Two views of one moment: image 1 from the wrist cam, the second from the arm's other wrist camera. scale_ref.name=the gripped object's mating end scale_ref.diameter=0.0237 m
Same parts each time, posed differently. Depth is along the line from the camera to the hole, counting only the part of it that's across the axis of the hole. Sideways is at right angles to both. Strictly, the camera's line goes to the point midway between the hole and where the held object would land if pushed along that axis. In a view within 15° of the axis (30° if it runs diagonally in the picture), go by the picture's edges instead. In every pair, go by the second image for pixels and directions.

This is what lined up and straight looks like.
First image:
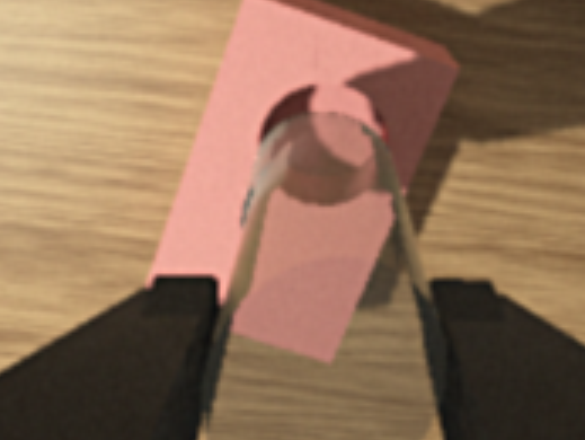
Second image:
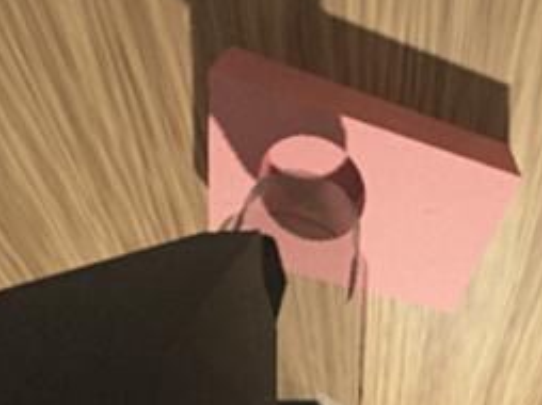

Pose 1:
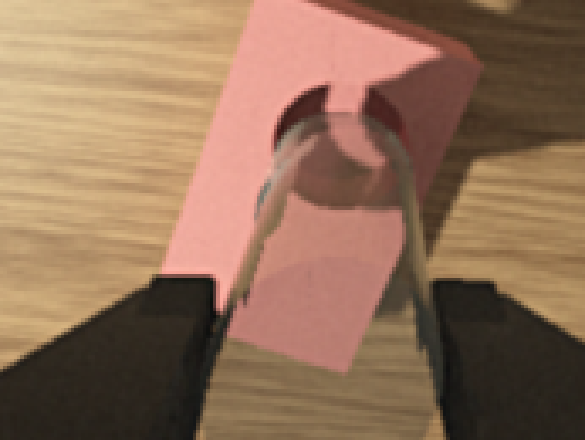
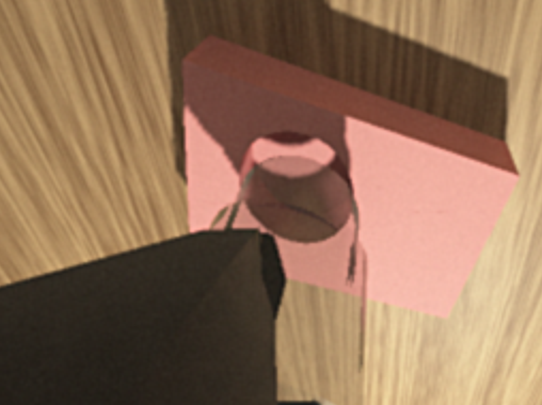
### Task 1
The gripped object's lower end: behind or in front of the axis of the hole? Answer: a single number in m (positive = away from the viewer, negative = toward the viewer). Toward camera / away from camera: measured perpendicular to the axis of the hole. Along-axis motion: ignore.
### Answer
-0.001
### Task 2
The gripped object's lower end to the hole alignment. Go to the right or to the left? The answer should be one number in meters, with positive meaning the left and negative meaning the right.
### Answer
0.002
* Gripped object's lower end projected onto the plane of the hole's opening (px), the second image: (306, 192)
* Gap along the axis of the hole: 0.008 m

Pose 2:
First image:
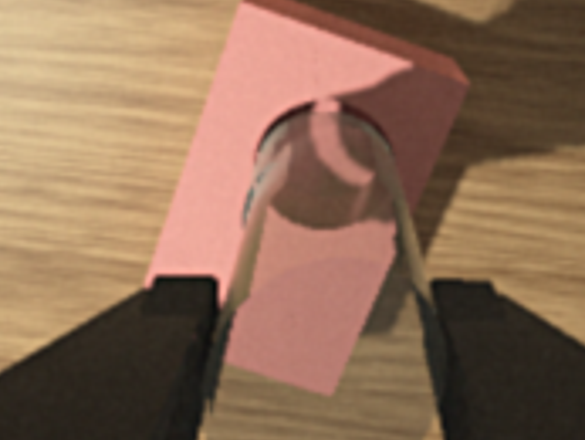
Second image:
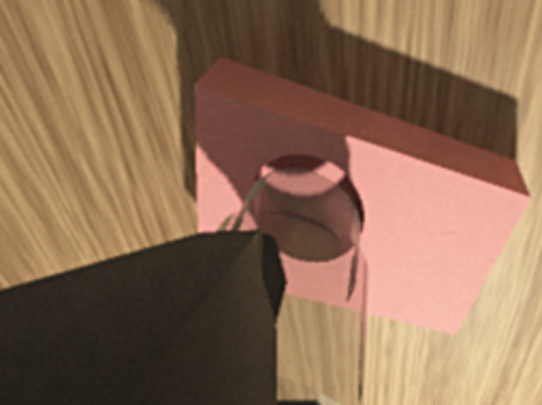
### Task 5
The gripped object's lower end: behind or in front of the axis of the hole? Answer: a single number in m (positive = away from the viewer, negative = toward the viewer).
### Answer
0.000
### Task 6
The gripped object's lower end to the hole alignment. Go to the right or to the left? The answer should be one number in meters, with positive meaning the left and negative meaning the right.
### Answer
0.000
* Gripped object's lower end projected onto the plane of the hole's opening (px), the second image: (306, 213)
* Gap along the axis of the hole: 0.005 m

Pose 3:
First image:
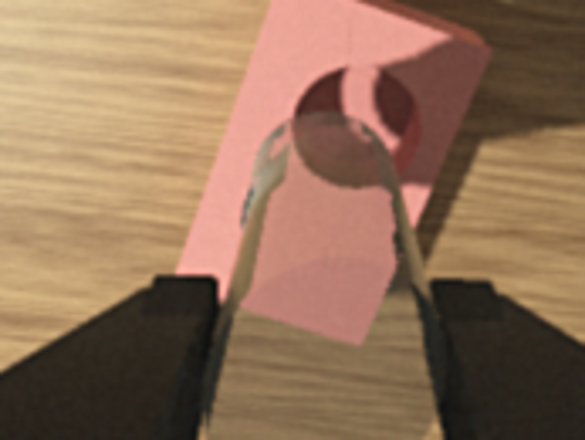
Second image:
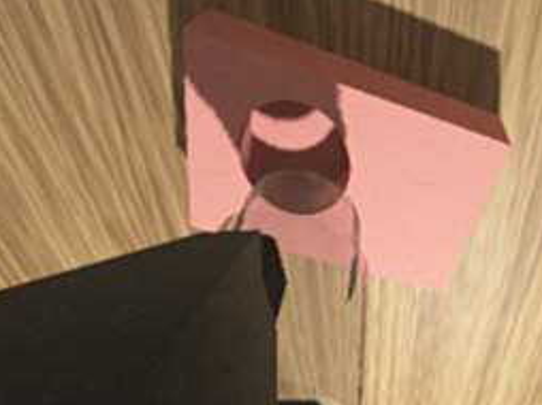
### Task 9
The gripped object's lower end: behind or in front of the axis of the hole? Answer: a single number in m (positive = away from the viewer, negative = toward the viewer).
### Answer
0.004
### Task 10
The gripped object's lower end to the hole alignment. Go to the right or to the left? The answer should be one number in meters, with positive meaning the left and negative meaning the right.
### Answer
0.005
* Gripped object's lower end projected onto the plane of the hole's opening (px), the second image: (313, 190)
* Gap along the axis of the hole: 0.015 m

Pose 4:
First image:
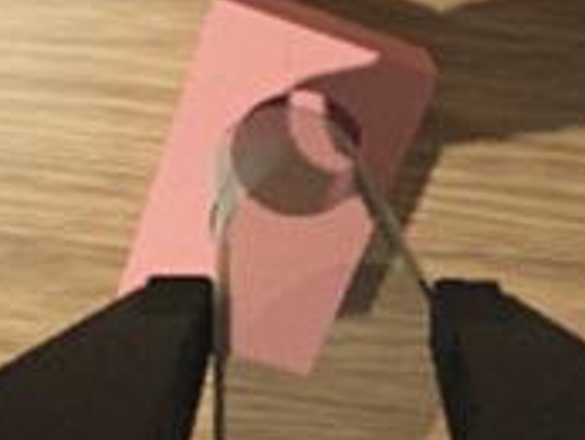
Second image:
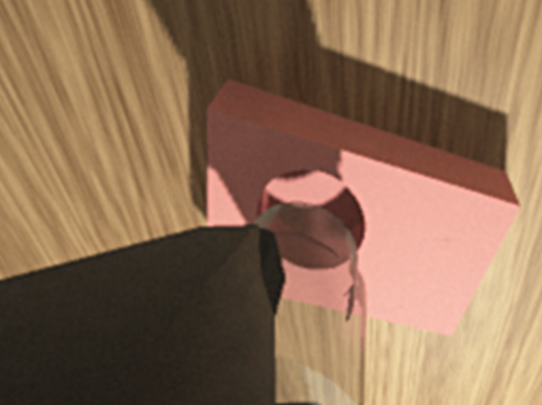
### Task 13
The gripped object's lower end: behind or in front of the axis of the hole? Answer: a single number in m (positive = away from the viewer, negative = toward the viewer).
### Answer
0.003
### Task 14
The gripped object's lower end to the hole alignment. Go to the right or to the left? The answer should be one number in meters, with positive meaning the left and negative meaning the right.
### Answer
0.000
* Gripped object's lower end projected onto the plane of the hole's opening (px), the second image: (308, 234)
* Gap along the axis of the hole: 0.009 m

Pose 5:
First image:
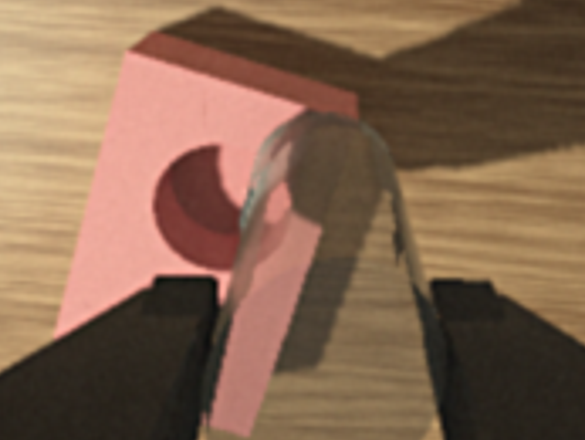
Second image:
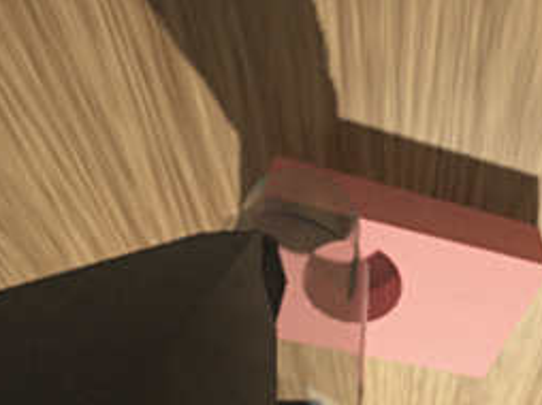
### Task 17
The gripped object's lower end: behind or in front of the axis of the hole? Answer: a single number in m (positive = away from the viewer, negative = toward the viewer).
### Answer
-0.014
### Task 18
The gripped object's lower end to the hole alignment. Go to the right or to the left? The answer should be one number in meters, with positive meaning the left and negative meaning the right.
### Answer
-0.013
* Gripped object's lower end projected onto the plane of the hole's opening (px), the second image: (306, 218)
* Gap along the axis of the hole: 0.003 m
